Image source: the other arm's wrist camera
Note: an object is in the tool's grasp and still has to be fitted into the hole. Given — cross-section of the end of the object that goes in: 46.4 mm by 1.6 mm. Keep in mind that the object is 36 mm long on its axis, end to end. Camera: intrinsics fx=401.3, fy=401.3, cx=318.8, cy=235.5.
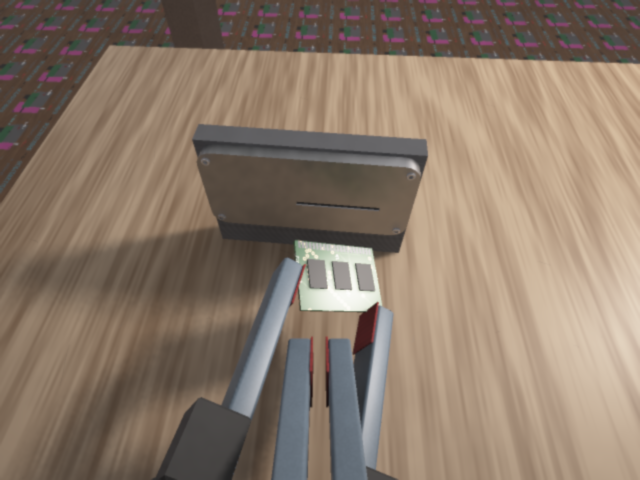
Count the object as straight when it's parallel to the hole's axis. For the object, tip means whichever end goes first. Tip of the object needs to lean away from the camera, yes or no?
Yes
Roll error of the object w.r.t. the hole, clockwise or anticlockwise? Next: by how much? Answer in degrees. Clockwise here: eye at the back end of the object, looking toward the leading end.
Clockwise, 26 deg
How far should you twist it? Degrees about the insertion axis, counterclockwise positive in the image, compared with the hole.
+26
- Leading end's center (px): (334, 245)
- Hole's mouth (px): (337, 206)
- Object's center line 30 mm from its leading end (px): (342, 300)
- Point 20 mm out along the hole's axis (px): (335, 234)
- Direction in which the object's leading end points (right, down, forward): [-0.11, -0.90, 0.42]
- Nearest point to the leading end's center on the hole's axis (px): (334, 245)
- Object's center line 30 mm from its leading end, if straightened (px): (330, 295)
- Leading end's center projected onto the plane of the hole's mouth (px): (337, 206)
